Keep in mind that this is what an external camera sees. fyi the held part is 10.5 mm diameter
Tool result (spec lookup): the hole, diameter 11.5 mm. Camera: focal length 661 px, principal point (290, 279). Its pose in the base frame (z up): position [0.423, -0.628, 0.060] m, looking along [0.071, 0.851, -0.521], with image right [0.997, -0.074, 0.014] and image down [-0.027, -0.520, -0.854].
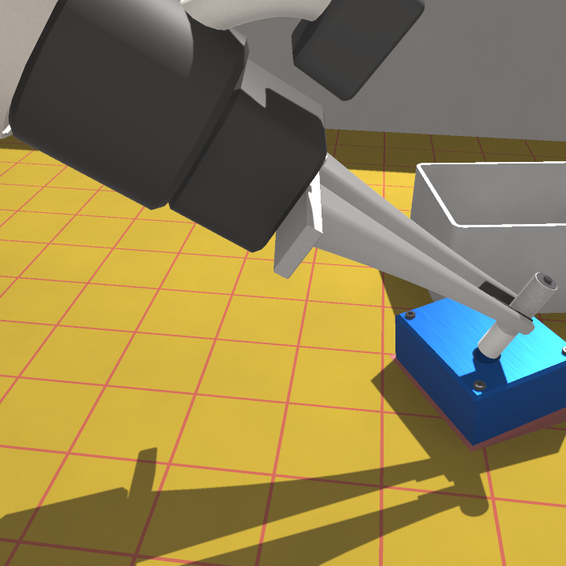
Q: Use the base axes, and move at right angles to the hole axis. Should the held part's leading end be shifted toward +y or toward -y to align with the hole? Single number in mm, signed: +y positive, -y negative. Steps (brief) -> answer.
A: Move to the right ≈ -0.2 mm, along [0.93, -0.36, 0.09]
Move further from the camera ≈ -0.2 mm, along [0.36, 0.93, 0.08]
y: -0.2 × -0.36 + -0.2 × 0.93 = -0.1 mm
Final answer: -0.1

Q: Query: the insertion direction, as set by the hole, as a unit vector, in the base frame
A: [0.12, 0.04, -0.99]

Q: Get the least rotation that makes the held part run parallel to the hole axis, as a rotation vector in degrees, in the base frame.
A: [-8, -27, -2]

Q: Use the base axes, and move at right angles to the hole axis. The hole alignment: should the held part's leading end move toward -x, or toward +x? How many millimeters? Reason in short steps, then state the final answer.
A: Move to the right ≈ -0.2 mm, along [0.93, -0.36, 0.09]
Move further from the camera ≈ -0.2 mm, along [0.36, 0.93, 0.08]
x: -0.2 × 0.93 + -0.2 × 0.36 = -0.3 mm
Final answer: -x, 0.3 mm

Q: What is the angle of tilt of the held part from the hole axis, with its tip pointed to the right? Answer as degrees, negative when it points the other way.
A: -28
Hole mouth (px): (486, 354)
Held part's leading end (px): (487, 350)
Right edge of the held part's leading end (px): (497, 355)
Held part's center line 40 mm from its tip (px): (541, 287)
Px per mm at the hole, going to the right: 2.3
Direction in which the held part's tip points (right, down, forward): [-0.38, 0.71, 0.59]
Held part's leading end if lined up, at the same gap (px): (486, 350)
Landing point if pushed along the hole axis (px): (487, 354)
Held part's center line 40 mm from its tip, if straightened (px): (493, 276)
